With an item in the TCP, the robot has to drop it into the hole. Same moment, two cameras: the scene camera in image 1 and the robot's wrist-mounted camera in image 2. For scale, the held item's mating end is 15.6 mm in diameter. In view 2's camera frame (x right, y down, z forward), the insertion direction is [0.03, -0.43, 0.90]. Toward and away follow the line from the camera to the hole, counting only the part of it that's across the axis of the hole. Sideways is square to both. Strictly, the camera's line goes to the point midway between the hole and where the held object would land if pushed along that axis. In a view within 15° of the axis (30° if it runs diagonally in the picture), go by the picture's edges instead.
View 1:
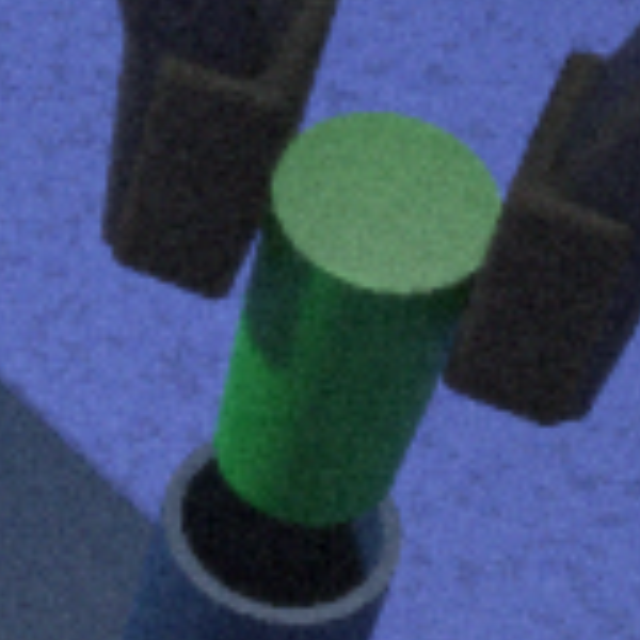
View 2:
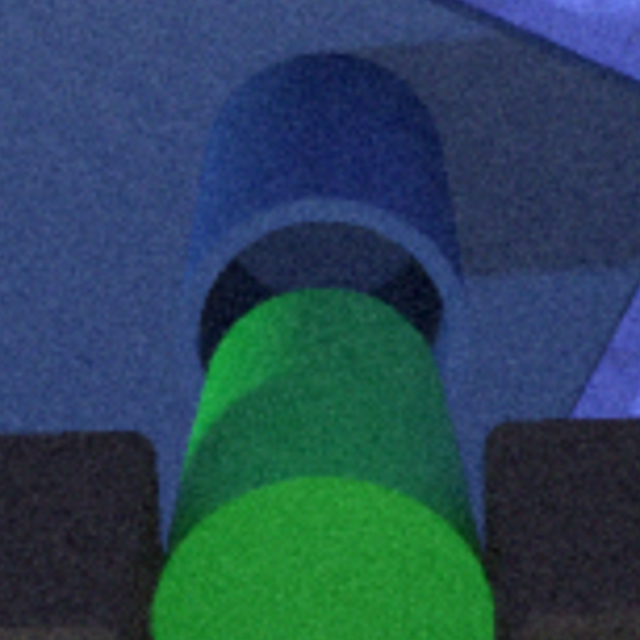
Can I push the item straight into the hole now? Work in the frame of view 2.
Yes. It's lined up and straight, so guide it straight in.
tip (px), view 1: (306, 449)
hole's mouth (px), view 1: (282, 523)
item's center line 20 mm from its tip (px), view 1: (358, 289)
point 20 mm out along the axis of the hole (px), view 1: (331, 371)
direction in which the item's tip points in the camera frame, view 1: [-0.03, 0.57, 0.82]
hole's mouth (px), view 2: (323, 342)
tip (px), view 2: (323, 401)
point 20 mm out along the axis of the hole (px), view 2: (323, 466)
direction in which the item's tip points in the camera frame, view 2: [0.02, -0.43, 0.90]
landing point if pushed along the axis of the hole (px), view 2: (323, 342)
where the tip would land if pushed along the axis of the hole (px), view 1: (282, 524)
